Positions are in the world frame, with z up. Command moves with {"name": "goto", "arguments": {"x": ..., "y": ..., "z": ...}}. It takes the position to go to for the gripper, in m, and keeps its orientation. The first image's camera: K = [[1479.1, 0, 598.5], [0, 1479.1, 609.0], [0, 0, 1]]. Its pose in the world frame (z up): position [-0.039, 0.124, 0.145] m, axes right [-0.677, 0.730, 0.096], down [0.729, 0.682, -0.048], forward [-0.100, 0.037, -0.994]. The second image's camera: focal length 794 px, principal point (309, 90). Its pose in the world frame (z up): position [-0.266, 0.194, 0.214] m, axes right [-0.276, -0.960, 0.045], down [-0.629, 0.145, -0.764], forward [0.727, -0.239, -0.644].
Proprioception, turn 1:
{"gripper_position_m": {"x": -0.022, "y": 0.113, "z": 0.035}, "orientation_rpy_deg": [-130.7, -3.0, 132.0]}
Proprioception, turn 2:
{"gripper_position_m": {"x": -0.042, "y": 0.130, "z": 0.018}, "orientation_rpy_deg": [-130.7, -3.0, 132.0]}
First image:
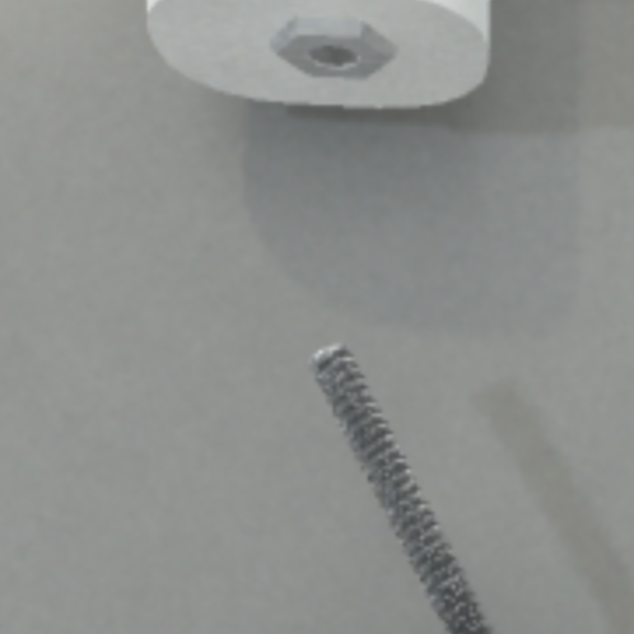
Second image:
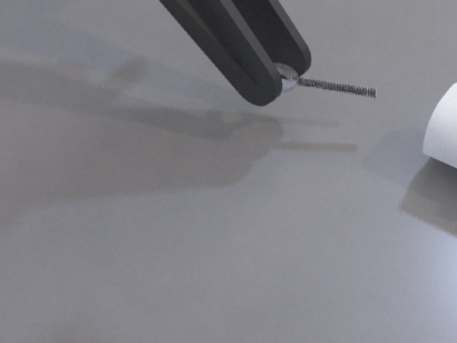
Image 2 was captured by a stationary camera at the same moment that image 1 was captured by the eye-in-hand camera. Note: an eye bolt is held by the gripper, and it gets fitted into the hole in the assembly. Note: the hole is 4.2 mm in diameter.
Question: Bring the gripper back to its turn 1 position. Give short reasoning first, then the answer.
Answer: Now at {"x": -0.042, "y": 0.130, "z": 0.018}
Move by {"x": 0.020, "y": -0.017, "z": 0.017}
x: -0.042 + 0.020 = -0.022
y: 0.130 - 0.017 = 0.113
z: 0.018 + 0.017 = 0.035
=> {"name": "goto", "arguments": {"x": -0.022, "y": 0.113, "z": 0.035}}
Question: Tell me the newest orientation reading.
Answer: [-130.7, -3.0, 132.0]
